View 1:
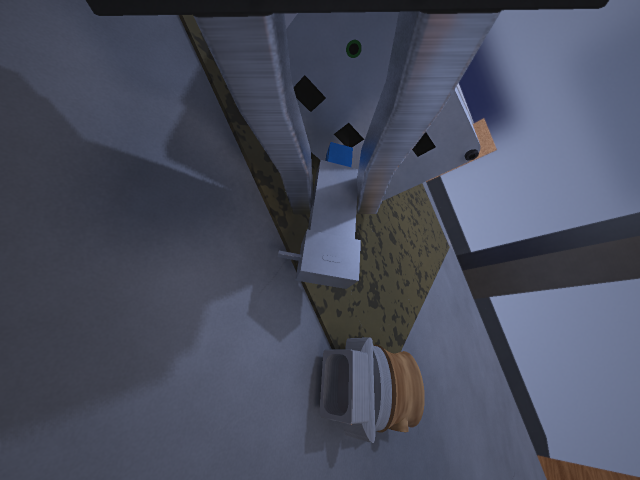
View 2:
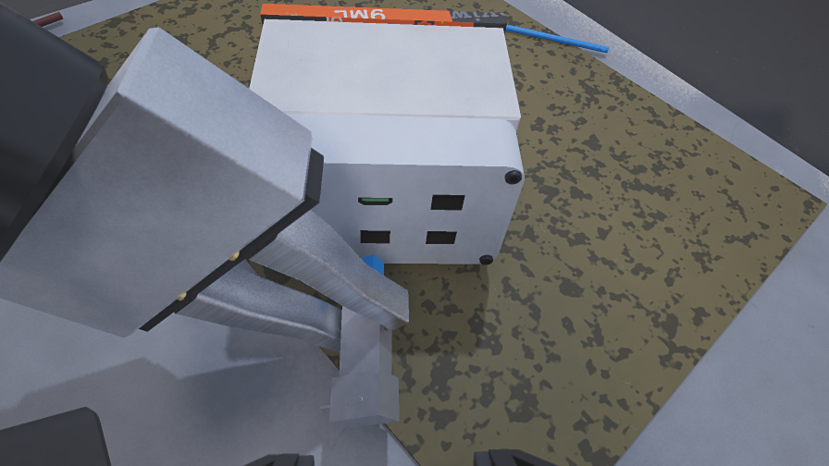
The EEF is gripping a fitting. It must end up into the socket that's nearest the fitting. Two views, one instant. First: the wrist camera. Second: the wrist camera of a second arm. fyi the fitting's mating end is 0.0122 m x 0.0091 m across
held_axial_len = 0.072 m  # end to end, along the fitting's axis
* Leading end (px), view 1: (339, 150)
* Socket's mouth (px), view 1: (349, 136)
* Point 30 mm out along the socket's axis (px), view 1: (348, 177)
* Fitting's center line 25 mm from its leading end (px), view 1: (335, 188)
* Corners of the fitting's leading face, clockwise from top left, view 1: (330, 141), (352, 147), (347, 159), (326, 153)
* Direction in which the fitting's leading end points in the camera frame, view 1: [0.11, -0.90, 0.42]
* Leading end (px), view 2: (367, 261)
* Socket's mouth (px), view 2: (375, 237)
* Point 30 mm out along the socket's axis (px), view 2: (374, 293)
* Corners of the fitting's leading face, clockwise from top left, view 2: (352, 260), (373, 254), (383, 261), (362, 267)
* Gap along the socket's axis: 10.9 mm
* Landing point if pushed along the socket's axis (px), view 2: (368, 241)
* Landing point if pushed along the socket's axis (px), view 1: (339, 137)
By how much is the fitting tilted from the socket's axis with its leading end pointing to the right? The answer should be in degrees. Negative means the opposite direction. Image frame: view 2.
-0.1
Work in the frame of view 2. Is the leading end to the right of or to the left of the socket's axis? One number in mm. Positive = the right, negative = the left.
-3.2
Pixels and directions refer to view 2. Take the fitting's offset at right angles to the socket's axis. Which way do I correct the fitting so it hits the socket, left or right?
right
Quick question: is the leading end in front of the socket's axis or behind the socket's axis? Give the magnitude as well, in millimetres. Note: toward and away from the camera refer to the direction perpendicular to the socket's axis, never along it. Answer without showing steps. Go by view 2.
4.0 mm behind
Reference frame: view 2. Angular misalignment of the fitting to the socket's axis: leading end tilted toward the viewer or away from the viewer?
Toward
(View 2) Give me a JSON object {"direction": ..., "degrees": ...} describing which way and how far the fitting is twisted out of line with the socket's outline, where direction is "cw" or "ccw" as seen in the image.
{"direction": "ccw", "degrees": 32.6}
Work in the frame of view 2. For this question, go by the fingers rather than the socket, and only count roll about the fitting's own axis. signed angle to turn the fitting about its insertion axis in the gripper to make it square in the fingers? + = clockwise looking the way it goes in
-13.8°
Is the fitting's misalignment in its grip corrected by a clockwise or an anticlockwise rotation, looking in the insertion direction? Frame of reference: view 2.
Anticlockwise
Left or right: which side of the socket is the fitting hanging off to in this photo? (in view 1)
left
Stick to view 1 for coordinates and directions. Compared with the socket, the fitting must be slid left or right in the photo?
Right
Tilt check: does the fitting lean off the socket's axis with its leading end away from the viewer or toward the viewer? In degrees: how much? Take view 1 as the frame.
2.9 deg toward
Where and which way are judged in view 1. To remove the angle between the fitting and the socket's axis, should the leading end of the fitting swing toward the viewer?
No
